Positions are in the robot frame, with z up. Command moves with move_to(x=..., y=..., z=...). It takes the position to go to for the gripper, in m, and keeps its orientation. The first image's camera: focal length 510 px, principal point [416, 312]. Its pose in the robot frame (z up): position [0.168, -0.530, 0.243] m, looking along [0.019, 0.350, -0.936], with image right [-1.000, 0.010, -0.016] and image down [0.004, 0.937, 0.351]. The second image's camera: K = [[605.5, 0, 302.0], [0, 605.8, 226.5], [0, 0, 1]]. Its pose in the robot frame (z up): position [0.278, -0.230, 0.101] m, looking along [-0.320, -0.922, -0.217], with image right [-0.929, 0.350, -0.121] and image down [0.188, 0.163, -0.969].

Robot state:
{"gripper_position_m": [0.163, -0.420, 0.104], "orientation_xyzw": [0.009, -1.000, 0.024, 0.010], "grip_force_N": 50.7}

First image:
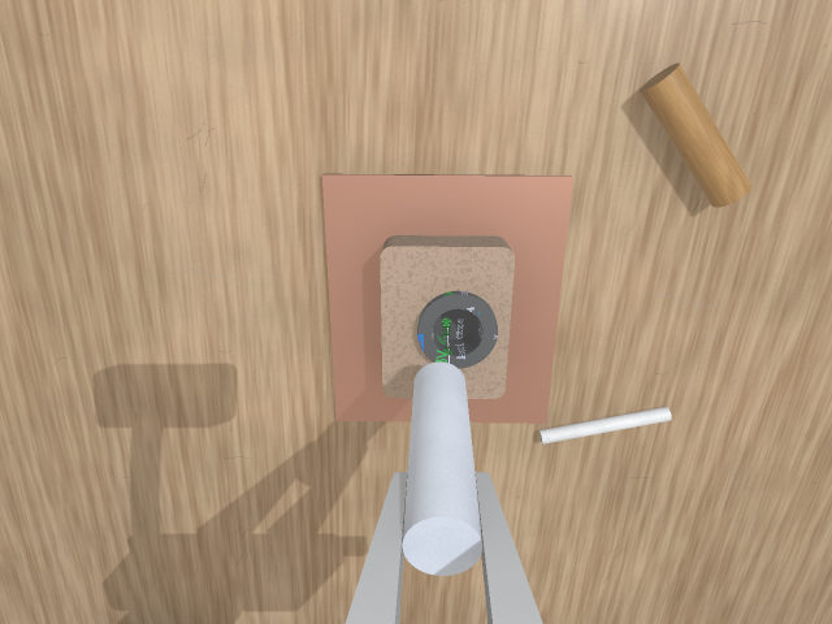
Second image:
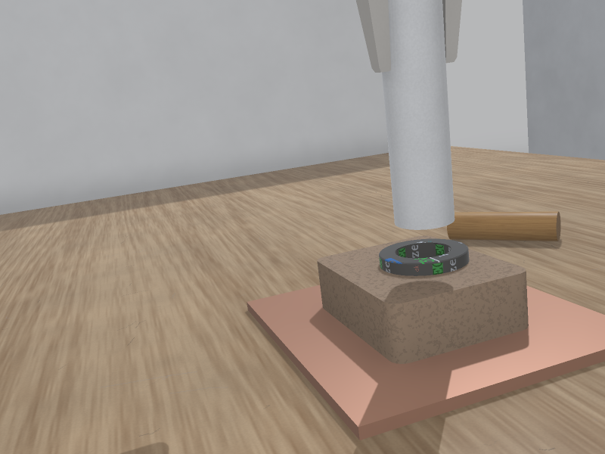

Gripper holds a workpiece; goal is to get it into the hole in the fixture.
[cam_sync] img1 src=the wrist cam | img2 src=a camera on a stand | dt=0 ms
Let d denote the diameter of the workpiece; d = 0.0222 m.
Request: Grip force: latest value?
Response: 50.7 N

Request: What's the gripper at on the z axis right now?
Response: 0.104 m

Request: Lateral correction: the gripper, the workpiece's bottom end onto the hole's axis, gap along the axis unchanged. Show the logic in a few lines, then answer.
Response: Now at [0.163, -0.420, 0.104]
Move by [-0.008, -0.017, 0.000]
x: 0.163 - 0.008 = 0.155
y: -0.420 - 0.017 = -0.437
z: 0.104 + 0.000 = 0.104
So: move_to(x=0.155, y=-0.437, z=0.104)
